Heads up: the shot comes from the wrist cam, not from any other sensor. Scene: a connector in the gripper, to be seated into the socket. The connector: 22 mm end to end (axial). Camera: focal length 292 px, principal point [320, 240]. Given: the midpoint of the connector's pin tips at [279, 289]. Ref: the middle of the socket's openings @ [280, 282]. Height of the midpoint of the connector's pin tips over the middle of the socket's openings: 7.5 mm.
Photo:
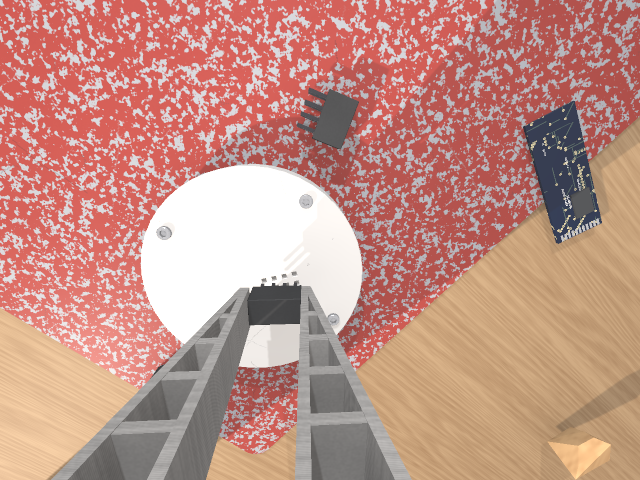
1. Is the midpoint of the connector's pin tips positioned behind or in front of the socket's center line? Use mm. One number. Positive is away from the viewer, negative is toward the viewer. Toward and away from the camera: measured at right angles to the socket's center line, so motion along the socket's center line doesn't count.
0.3

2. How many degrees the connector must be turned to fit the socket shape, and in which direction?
12° counterclockwise

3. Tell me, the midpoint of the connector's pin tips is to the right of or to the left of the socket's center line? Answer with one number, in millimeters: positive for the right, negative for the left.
0.2
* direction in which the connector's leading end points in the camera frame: [-0.05, -0.25, 0.97]
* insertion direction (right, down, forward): [-0.05, -0.30, 0.95]
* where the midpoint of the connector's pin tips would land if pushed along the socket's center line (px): [280, 282]
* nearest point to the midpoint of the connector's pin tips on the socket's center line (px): [279, 288]
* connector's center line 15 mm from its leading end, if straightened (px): [276, 305]
